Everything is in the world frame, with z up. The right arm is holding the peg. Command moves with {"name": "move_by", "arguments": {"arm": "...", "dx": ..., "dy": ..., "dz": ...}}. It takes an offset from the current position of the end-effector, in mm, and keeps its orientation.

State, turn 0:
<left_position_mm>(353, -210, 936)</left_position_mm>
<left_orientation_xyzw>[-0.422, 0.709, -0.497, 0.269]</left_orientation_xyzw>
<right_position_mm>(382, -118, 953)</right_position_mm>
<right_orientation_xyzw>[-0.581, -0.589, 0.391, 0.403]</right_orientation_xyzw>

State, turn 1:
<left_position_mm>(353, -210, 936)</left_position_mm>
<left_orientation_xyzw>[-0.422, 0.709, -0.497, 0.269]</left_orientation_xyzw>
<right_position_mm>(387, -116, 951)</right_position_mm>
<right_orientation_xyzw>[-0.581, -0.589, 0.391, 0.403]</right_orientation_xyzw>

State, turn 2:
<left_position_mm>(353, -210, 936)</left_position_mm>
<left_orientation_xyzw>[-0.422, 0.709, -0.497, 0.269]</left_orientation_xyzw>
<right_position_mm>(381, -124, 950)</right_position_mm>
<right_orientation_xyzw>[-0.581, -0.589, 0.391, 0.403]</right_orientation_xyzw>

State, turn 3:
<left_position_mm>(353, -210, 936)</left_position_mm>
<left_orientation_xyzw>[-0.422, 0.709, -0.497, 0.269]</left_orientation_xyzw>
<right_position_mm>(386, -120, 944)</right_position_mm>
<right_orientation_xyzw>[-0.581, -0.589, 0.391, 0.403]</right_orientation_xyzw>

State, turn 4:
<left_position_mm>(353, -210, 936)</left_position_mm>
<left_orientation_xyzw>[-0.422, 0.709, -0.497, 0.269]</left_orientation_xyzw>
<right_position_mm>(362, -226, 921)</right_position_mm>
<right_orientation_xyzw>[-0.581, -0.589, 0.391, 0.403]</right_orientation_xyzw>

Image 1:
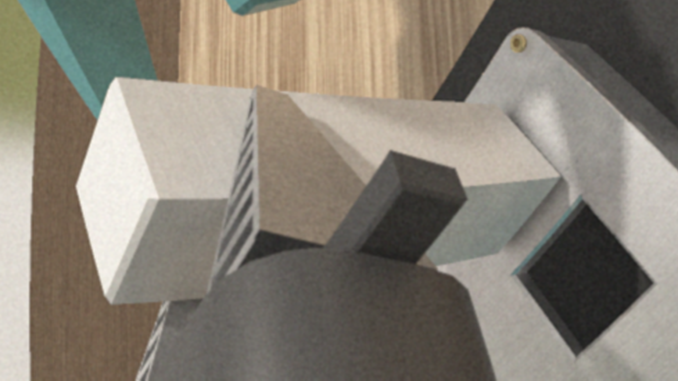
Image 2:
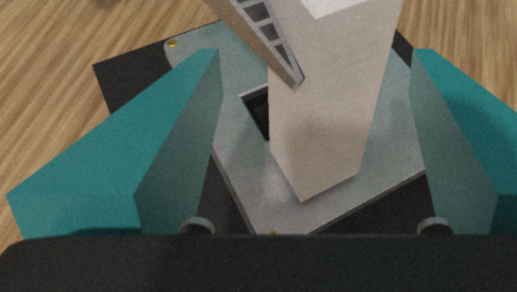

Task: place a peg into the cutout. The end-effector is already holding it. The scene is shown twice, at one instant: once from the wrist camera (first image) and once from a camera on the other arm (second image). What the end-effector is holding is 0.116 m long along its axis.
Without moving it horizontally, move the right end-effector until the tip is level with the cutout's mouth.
{"name": "move_by", "arguments": {"arm": "right", "dx": 0, "dy": 0, "dz": -2}}
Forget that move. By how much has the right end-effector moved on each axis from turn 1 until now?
(-25, -110, -30)
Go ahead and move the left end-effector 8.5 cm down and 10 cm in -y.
{"name": "move_by", "arguments": {"arm": "left", "dx": 0, "dy": -100, "dz": -85}}
